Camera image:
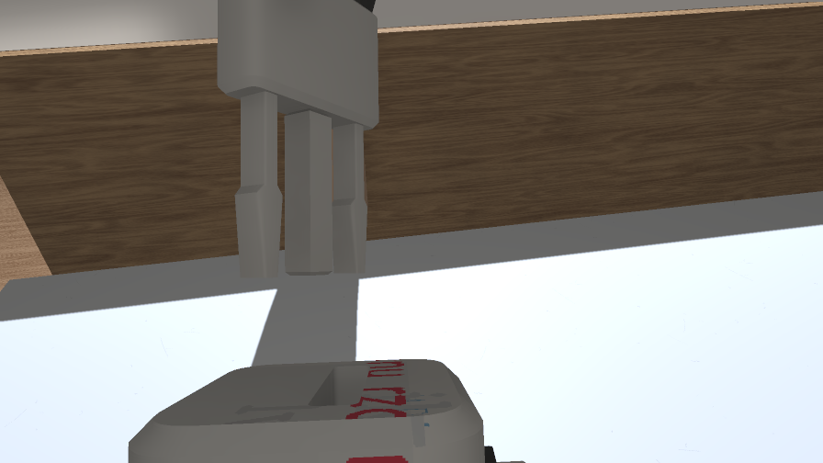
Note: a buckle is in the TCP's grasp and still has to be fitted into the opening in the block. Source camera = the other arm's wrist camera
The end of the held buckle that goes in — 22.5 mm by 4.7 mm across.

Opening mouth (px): (344, 382)
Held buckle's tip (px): (309, 275)
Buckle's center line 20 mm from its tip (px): (308, 133)
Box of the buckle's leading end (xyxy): [238, 272, 366, 278]
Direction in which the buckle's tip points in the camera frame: [0.02, 1.00, -0.06]
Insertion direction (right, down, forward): [0.03, 1.00, -0.08]
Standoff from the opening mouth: 14 mm
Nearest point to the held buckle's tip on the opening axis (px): (341, 273)
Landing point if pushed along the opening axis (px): (310, 375)
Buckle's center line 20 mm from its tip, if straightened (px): (306, 134)

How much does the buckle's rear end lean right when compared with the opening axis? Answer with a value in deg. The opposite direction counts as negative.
+0.7

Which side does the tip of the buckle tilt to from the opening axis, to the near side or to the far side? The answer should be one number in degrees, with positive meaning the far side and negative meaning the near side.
+1.6

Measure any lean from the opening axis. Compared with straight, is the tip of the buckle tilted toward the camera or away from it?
The tip is tilted 1.6° away from the camera.

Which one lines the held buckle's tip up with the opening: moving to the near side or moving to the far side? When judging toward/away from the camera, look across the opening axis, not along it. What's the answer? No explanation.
Near side

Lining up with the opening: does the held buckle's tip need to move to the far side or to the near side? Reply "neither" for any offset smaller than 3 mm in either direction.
Near side

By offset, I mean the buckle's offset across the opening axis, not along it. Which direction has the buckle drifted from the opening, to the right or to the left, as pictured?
It has drifted to the left.

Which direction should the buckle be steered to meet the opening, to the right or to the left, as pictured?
It should be steered to the right.

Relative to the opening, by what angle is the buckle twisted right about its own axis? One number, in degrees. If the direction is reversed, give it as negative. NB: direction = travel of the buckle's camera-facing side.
-32.9
